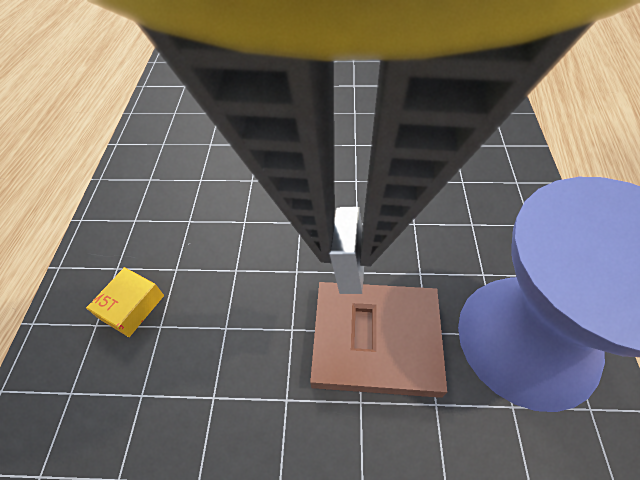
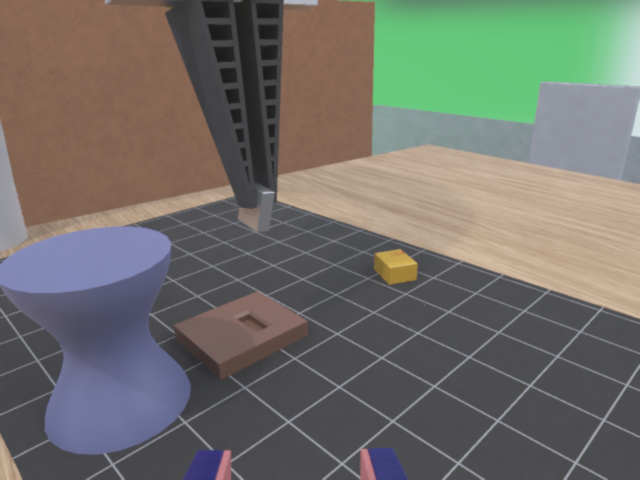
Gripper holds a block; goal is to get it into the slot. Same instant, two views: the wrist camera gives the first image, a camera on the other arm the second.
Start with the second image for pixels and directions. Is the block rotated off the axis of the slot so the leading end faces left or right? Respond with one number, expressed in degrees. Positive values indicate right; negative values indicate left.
-11
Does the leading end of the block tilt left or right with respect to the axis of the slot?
Left
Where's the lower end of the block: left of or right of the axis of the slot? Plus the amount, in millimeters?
Right, 5.3 mm
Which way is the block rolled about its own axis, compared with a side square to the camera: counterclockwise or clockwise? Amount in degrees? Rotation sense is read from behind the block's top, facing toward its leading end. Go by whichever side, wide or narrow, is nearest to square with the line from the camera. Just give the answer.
Counterclockwise, 35°
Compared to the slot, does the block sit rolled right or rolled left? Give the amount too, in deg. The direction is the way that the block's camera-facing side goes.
Left, 2°
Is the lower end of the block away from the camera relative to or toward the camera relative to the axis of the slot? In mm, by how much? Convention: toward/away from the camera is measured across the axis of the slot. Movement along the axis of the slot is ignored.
Away, 7.4 mm
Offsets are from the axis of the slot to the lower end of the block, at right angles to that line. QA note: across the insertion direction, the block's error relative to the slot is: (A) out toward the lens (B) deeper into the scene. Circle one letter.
B
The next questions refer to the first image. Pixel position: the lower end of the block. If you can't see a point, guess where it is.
(353, 271)
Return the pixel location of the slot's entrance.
(364, 326)
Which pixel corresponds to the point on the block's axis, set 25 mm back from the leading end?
(345, 230)
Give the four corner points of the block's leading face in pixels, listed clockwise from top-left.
(345, 251), (364, 250), (361, 293), (341, 293)
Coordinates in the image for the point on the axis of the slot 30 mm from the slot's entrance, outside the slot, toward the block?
(367, 302)
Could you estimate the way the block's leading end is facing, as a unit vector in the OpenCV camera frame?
[0.17, 0.66, 0.73]
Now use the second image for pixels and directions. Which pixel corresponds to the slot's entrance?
(252, 320)
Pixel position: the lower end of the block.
(253, 225)
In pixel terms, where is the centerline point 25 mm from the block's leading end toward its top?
(258, 187)
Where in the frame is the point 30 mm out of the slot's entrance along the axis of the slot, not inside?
(249, 280)
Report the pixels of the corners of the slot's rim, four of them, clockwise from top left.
(236, 316), (248, 311), (268, 324), (256, 330)
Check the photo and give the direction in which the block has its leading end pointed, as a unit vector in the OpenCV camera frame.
[-0.17, 0.92, 0.36]
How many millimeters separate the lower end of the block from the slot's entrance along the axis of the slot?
64.9 mm
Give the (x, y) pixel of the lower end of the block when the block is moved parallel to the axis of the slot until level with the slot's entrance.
(259, 314)
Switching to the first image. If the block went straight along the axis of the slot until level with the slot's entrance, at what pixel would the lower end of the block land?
(348, 331)
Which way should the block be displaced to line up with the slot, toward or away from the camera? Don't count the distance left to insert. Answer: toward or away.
away
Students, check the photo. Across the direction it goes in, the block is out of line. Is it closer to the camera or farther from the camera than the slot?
Closer
